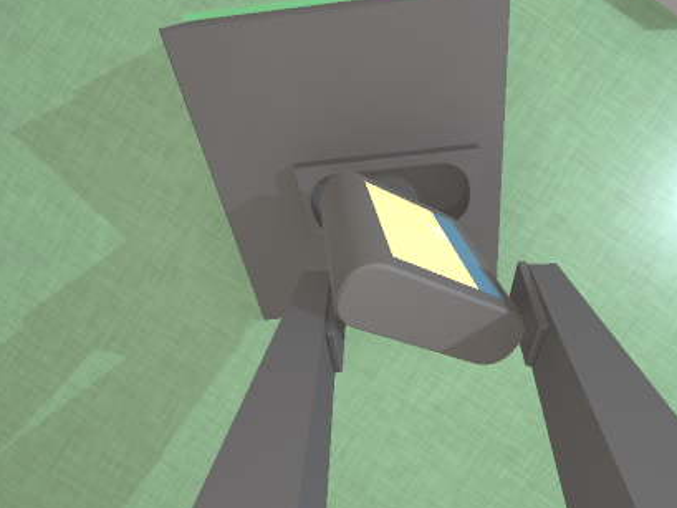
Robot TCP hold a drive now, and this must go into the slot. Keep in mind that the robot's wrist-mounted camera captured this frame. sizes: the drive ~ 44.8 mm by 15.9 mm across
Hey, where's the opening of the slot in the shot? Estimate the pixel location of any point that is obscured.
(390, 201)
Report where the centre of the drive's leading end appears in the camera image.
(393, 217)
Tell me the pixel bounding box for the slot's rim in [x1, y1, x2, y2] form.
[311, 163, 469, 235]
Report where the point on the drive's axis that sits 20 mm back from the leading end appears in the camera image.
(407, 251)
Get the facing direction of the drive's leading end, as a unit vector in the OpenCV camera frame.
[-0.19, -0.56, 0.81]
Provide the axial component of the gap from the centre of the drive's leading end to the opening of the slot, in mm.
10.4 mm
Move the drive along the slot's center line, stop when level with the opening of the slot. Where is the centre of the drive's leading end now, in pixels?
(392, 202)
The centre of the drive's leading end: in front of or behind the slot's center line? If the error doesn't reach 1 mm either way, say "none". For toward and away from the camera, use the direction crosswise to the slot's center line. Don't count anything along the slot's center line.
none
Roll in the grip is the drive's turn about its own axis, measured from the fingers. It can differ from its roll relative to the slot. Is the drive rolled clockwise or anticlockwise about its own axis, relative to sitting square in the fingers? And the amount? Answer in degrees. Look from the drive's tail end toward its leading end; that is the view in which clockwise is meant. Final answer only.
Clockwise, 31 degrees
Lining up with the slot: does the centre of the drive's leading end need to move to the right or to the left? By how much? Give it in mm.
Left, 0.7 mm
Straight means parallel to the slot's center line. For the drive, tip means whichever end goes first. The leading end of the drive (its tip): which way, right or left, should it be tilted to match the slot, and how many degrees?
Right, 10°
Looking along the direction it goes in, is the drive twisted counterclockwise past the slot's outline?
No.
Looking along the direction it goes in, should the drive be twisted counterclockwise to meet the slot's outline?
Yes.
